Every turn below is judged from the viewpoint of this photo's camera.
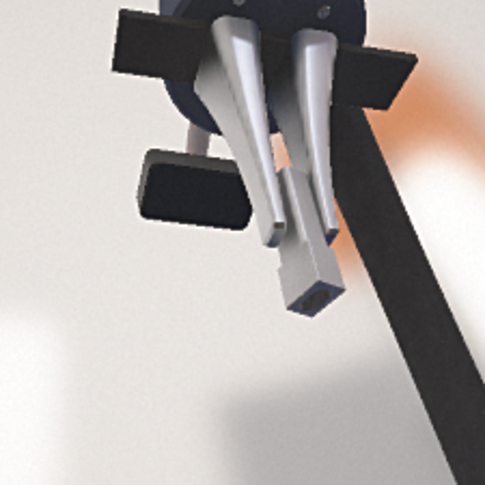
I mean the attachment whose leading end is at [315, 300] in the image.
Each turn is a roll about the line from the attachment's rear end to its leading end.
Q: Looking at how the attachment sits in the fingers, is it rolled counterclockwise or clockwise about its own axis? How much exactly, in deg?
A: 16.2° clockwise
